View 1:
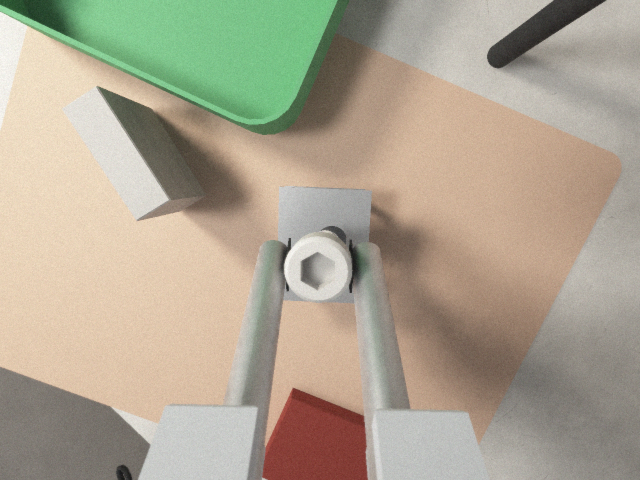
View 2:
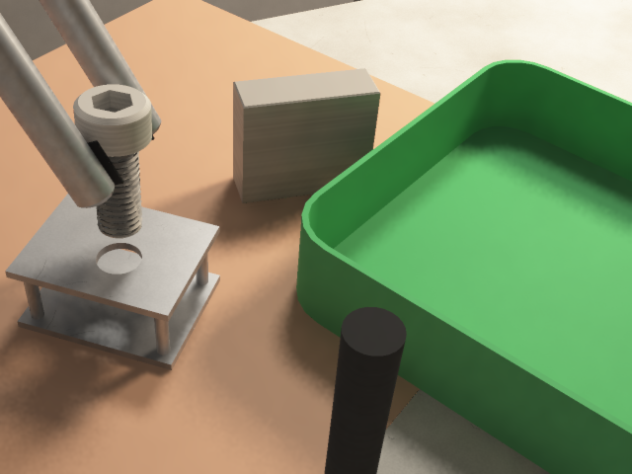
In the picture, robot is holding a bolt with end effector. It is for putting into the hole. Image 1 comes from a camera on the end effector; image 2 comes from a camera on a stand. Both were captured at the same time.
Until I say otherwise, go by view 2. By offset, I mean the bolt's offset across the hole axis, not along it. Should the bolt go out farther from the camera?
No
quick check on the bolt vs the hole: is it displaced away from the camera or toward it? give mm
away from the camera, 2.9 mm
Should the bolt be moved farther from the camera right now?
No
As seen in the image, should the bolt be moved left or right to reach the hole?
Left
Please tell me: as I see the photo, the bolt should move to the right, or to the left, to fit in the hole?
To the left
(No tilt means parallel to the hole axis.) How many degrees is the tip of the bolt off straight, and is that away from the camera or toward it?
3°, toward the camera
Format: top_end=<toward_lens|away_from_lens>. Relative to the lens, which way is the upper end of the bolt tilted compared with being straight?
top_end=away_from_lens
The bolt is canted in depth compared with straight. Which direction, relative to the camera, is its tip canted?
Toward the camera
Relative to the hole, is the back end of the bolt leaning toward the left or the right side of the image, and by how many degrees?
Toward the right side, 2 degrees
